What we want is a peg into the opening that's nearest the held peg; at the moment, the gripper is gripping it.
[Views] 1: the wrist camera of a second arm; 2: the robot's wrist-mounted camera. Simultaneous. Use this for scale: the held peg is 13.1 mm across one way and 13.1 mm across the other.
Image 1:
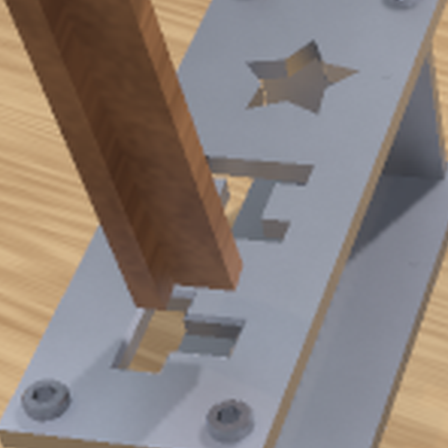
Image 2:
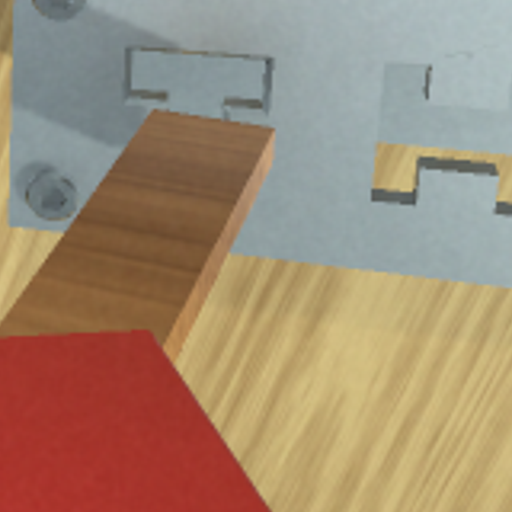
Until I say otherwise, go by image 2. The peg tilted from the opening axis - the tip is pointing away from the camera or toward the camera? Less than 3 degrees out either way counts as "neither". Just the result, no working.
neither

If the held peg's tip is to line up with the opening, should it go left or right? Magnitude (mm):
left, 2 mm

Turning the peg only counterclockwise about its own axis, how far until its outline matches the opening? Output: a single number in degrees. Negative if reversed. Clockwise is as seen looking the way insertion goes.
0

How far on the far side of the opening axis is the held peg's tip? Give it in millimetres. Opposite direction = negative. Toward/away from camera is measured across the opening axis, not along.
3

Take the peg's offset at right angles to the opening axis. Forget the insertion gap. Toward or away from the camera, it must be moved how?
Toward the camera

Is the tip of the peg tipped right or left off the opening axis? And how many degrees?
right, 10 degrees

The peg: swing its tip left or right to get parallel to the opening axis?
left

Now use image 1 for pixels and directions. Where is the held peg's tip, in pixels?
(195, 277)

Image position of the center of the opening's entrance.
(183, 332)

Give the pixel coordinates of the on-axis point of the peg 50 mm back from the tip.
(100, 29)

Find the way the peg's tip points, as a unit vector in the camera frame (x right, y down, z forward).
[0.13, 0.55, 0.82]

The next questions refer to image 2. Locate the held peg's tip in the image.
(211, 168)

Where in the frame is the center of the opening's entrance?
(194, 115)

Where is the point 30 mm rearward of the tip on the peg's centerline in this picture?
(144, 284)

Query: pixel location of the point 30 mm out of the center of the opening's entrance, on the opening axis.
(184, 224)

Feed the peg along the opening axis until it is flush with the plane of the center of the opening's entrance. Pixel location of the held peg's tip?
(212, 138)

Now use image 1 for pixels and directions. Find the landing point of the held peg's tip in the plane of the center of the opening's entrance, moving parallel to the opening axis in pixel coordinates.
(206, 323)

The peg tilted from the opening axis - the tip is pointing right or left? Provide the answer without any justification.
right

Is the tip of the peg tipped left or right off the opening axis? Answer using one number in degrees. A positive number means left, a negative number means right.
-5
